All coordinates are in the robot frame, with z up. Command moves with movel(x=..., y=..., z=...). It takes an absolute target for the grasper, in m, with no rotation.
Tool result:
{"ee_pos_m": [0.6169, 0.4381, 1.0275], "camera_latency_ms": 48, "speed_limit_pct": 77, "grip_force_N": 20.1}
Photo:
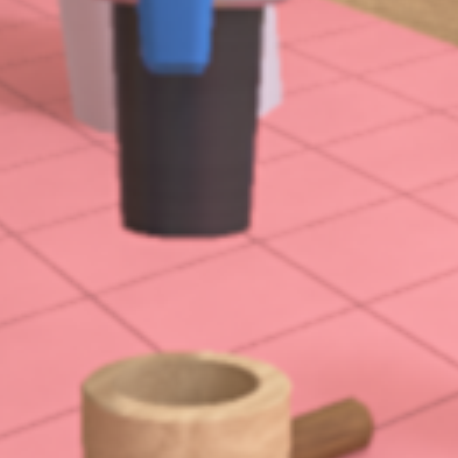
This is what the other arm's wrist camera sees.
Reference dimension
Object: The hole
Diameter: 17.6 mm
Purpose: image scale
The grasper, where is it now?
[0.6169, 0.4381, 1.0275]
